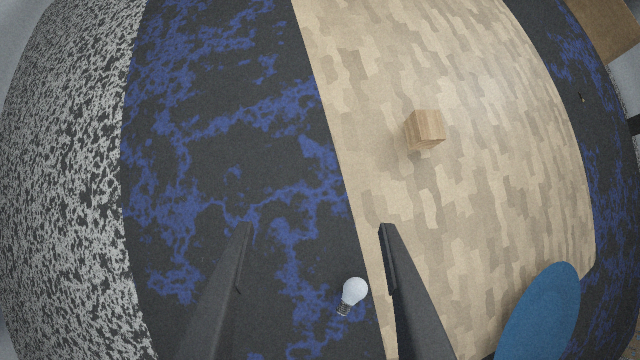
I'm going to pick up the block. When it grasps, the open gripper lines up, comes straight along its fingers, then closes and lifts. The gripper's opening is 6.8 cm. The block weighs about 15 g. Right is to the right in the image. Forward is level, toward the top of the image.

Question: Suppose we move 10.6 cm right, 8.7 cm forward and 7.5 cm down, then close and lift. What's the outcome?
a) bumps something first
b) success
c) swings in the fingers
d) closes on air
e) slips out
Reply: b
